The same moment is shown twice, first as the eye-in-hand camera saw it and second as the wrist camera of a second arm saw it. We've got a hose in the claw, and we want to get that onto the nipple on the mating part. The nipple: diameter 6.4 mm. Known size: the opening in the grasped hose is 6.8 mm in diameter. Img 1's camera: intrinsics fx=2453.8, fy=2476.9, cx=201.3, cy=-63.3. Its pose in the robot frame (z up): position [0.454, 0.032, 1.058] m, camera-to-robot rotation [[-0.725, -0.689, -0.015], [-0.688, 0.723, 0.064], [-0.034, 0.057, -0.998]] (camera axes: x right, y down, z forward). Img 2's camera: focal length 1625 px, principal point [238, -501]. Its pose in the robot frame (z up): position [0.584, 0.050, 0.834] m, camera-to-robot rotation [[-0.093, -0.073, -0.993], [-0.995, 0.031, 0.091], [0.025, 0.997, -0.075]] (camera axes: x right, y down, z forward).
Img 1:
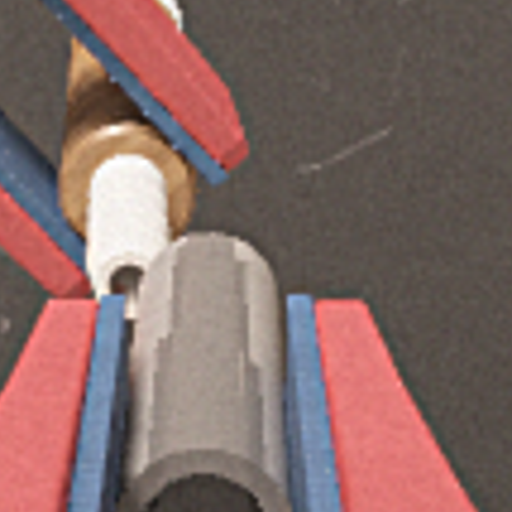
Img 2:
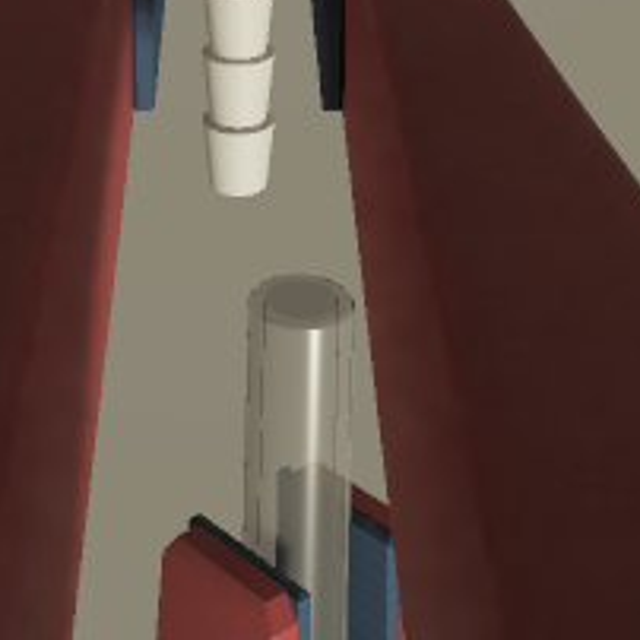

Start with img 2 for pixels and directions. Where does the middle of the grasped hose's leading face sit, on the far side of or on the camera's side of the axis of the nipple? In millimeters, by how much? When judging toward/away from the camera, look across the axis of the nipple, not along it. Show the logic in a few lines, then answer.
Img 2: leading end at [301, 298], nipple at [238, 182]
Img 1: leading end at [208, 300], nipple at [129, 285]
Let g be the gap along the axis, d the offset away from img 2's camera, and s the offset to the right in img 2
s ≈ 5.6 mm
In img 2 it looks 9.6 mm out along the axis: 0.9 g - 0.44 d + 0.01 s = 9.6
In img 1 it looks 1.1 mm out along the axis: 0.3 g + 0.71 d - 0.64 s = 1.1
Solving: g = 11.5 mm, d = 1.8 mm
Final answer: far side, 1.8 mm

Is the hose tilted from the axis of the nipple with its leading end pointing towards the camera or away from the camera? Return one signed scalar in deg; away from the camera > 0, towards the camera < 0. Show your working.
Leading end at [301, 298]
20 mm back along its center line: [296, 520]
If it were straight, that would be at [301, 515]
The difference has a component of 5.4 px towards the camera
At about 7.57 px/mm, that's 5.4 / 7.57 = 0.7 mm
Its back end leans asin(0.7 / 20) = 2° that way, so its leading end points away from the camera
Final answer: 2

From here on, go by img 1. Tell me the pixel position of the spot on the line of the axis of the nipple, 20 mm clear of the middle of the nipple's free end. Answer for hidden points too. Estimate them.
[130, 382]

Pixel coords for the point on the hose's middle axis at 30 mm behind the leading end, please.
[204, 465]

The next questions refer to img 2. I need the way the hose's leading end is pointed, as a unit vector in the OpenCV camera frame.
[0.02, -1.00, -0.02]

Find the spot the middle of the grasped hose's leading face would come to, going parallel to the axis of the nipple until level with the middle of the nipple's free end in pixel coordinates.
[301, 174]

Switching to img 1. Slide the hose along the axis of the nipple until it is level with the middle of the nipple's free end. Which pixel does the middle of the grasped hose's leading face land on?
[202, 250]
